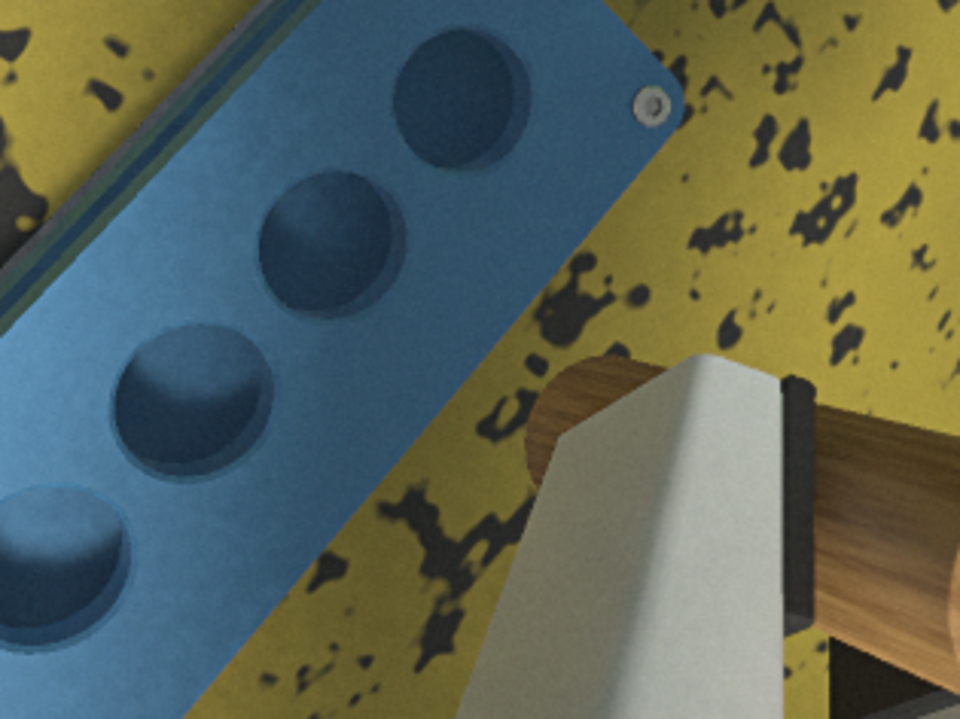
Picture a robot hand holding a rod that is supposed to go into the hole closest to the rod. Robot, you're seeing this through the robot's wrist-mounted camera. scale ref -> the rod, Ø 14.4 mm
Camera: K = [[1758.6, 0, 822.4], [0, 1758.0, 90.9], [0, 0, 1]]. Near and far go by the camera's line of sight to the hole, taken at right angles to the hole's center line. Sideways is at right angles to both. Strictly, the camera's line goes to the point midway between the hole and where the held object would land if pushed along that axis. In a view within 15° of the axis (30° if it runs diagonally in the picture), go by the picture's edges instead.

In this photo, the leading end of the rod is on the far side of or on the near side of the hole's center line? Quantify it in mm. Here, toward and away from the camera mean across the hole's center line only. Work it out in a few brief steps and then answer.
Tip at [598, 436], hole at [336, 246]
Gap along the axis ≈ 74.6 mm
Pushed straight in, it lands at [346, 294]
Its miss has a component of 32.8 px to the far side
Scale that way ≈ 7.79 px/mm
Offset = 32.8 / 7.79 = 4.2 mm
Answer: far side, 4.2 mm
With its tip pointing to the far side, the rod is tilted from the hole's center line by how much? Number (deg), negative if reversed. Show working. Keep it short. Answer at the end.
If it were straight, the rod would be seen about 29° from end-on
It's seen about 25° from end-on
Its rear end leans 29 - 25 = 4° to the near side, so its tip points to the far side
Answer: 4
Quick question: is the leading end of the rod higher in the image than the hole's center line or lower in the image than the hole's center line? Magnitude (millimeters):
lower, 4.6 mm
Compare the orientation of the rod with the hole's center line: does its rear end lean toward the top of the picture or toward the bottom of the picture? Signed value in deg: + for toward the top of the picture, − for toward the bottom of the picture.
4
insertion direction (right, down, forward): [-0.53, -0.07, 0.85]
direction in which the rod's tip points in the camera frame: [-0.51, 0.03, 0.86]
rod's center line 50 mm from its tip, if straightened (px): [928, 621]
